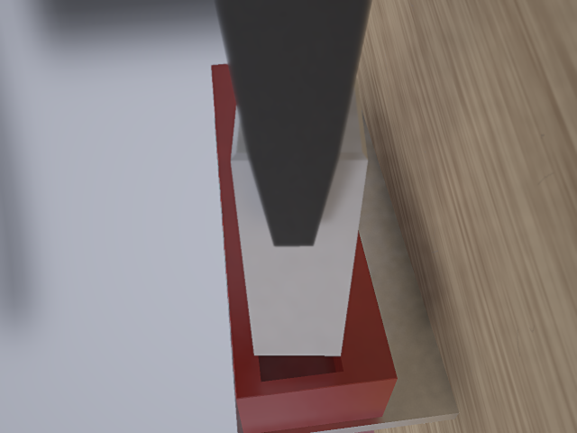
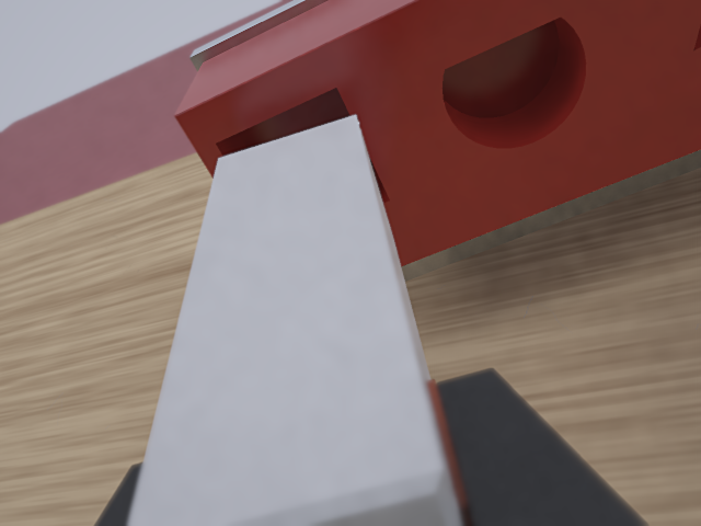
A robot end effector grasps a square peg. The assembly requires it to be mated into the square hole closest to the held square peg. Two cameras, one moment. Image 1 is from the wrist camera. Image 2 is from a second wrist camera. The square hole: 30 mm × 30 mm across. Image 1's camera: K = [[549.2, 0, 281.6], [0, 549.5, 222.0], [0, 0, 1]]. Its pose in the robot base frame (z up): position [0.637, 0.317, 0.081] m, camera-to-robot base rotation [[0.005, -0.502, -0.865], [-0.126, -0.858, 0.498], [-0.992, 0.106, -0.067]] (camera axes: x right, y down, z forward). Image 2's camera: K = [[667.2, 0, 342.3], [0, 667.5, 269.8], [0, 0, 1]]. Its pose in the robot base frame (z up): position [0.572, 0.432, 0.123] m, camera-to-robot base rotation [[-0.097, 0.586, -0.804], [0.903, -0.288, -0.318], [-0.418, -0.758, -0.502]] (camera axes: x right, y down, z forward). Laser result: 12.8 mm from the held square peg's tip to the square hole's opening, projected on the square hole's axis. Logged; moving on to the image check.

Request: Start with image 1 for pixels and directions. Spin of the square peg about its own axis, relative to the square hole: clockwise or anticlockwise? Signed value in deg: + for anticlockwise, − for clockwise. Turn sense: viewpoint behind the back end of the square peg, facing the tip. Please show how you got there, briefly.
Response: Across its tip, its midline runs from [259, 319] to [334, 319]
Matched to the square hole, that would run from [259, 323] to [334, 315]
So it's rolled about 8° clockwise
Answer: -8
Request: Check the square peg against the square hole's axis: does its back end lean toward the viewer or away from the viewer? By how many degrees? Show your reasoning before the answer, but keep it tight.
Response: Tip at [297, 319]
30 mm back along its center line: [297, 271]
If it were straight, that would be at [298, 274]
The difference has a component of 3.7 px away from the viewer
At about 2.68 px/mm, that's 3.7 / 2.68 = 1.4 mm
Its back end leans asin(1.4 / 30) = 3° that way, so its tip points toward the viewer
Answer: away, 3°
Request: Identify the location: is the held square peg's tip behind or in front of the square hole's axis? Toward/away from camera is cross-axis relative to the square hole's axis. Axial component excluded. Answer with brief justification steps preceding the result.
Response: Image 1: tip at [297, 319], square hole at [296, 338]
Image 2: tip at [309, 196], square hole at [305, 172]
Let g be the gap along the axis, d the offset away from image 1's camera, and s the offset to the right in image 1
s ≈ 0.0 mm
In image 1 it looks 6.7 mm out along the axis: 0.43 g + 0.9 d = 6.7
In image 2 it looks 5.0 mm out along the axis: 0.42 g - 0.32 d + 0.85 s = 5.0
Solving: g = 12.9 mm, d = 1.3 mm
Answer: behind
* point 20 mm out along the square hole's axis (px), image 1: [297, 312]
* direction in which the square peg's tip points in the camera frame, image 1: [0.02, 0.65, 0.76]
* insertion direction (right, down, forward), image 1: [0.01, 0.61, 0.79]
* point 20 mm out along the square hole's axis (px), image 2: [302, 213]
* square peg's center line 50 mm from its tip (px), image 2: [316, 340]
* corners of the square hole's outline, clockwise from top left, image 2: [215, 143], [336, 87], [390, 200], [277, 247]
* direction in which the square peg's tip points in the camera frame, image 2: [-0.06, -0.53, 0.85]
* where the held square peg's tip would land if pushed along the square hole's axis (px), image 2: [310, 171]
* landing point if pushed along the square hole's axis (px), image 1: [296, 335]
